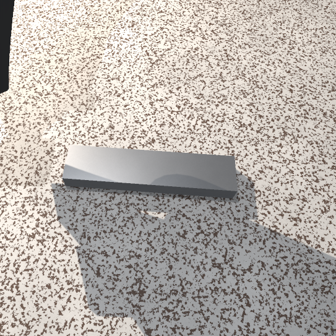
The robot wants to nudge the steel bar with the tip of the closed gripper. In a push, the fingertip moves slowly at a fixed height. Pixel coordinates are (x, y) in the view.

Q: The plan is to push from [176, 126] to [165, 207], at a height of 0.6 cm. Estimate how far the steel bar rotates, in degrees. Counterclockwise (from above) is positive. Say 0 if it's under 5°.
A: -40

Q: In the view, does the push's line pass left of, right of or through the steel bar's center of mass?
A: Right of it

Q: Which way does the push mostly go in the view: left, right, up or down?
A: down
